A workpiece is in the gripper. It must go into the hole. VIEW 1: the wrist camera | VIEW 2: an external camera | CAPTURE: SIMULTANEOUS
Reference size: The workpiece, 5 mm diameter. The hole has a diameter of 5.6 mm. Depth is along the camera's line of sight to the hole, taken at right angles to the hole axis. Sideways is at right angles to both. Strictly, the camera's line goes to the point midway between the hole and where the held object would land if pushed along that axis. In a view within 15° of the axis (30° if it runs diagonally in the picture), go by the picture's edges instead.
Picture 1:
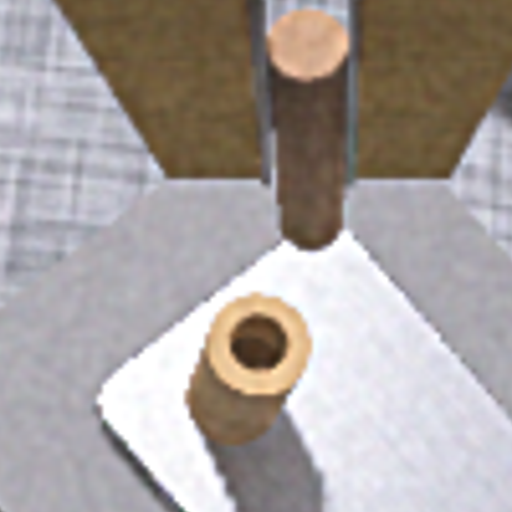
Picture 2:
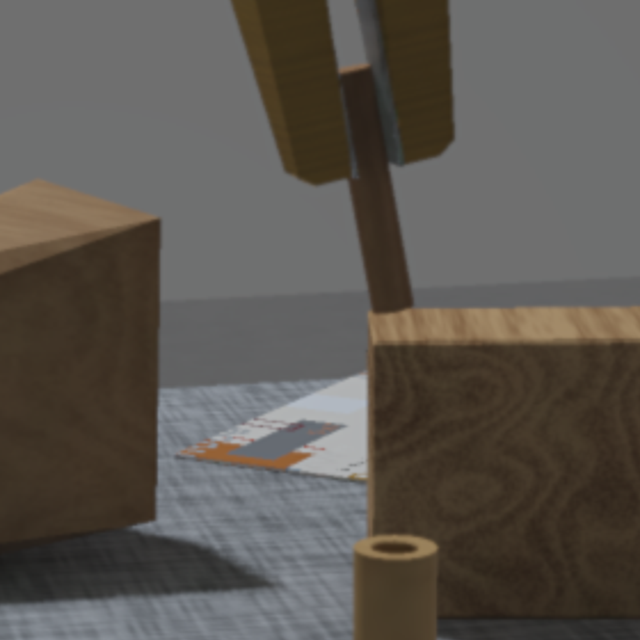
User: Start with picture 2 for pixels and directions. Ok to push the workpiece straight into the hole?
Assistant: No. Swing the workpiece's tail end 10 deg right, pivoting on its lower end. Move the workpiece 1.3 mm to the near side. Then slide it straight in.
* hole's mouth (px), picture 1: [259, 343]
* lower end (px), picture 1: [311, 222]
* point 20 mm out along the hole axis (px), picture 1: [293, 274]
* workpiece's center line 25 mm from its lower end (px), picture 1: [307, 70]
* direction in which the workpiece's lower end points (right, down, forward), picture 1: [0.00, 0.20, 0.98]
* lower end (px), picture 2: [393, 308]
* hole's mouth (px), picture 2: [395, 547]
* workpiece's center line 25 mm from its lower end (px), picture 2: [355, 100]
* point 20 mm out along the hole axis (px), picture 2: [396, 384]
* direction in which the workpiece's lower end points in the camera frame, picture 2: [0.21, 0.95, 0.24]
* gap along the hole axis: 28.8 mm
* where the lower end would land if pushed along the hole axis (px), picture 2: [391, 544]
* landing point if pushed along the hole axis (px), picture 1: [259, 329]
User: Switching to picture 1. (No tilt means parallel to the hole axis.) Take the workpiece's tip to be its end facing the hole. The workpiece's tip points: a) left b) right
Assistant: b
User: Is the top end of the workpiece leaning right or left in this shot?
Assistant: Left.
